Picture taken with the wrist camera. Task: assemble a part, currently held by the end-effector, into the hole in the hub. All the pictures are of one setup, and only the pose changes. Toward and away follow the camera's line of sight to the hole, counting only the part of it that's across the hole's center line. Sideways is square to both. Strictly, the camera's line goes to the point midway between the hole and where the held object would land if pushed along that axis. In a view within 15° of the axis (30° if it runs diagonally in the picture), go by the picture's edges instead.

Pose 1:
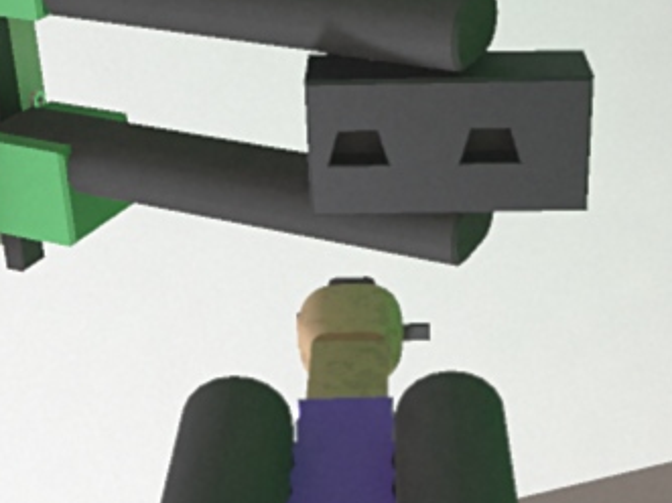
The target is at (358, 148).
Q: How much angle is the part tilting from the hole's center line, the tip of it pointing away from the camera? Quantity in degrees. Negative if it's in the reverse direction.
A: 0
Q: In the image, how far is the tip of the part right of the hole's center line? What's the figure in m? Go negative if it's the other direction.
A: 0.0000
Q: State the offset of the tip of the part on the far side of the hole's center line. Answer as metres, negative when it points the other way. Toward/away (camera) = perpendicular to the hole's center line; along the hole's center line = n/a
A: 0.0000
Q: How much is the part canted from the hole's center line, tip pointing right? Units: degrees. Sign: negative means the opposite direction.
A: 0
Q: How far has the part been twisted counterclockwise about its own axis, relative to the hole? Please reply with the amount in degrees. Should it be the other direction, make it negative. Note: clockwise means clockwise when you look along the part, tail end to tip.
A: 0
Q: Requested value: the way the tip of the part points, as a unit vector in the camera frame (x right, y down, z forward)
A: [-0.03, -0.44, 0.90]

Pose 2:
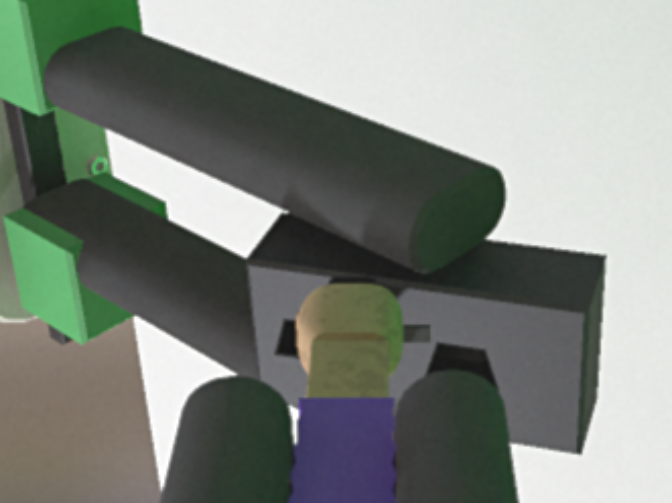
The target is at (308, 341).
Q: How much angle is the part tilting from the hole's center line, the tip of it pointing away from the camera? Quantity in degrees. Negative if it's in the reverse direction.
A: +12
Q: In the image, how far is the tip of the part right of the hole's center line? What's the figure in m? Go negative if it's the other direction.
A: +0.0017
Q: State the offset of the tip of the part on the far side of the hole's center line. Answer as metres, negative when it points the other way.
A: -0.0148
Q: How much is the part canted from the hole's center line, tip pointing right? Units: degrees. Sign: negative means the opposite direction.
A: -14
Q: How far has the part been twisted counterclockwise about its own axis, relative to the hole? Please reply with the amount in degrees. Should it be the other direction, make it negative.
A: -2
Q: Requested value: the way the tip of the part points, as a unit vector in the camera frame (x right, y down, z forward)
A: [-0.03, -0.44, 0.90]

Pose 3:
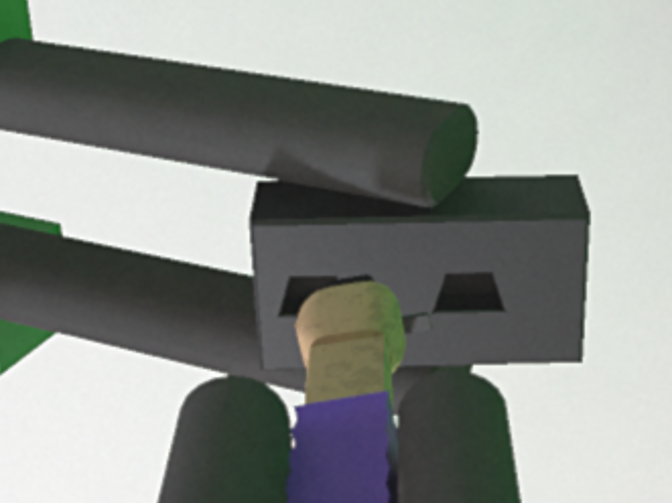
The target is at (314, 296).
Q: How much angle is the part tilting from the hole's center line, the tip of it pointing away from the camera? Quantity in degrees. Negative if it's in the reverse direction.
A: 0
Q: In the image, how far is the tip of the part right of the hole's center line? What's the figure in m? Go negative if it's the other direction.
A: +0.0062
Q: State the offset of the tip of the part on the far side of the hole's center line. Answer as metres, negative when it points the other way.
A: -0.0079
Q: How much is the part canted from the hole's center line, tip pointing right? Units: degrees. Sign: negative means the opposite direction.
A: 0
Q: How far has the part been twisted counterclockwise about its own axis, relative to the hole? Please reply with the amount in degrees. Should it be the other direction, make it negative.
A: +9
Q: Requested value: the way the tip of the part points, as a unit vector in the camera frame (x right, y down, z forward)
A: [-0.03, -0.44, 0.90]
